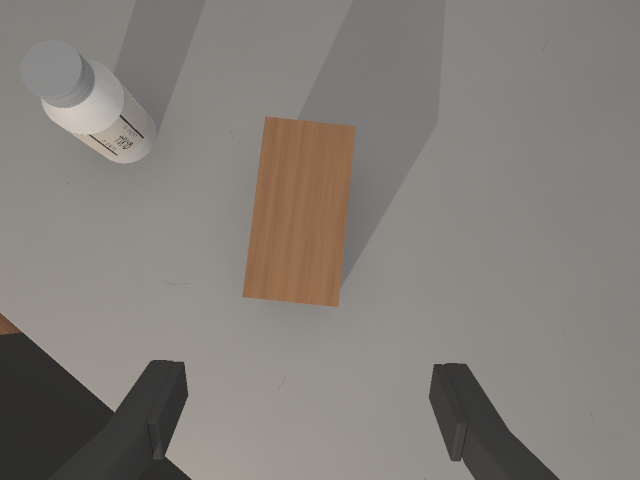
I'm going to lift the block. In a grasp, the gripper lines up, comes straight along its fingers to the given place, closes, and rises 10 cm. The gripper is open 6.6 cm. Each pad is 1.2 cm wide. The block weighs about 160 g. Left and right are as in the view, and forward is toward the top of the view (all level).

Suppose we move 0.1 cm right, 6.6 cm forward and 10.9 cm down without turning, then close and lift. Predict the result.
It's held firmly, and lifts cleanly.

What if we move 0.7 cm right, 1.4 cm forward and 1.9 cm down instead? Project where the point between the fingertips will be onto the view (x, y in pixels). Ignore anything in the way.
[332, 323]

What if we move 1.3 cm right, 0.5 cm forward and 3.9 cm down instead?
[346, 344]

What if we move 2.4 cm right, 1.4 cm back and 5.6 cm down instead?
[369, 389]

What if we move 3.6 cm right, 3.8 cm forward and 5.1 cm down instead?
[399, 257]
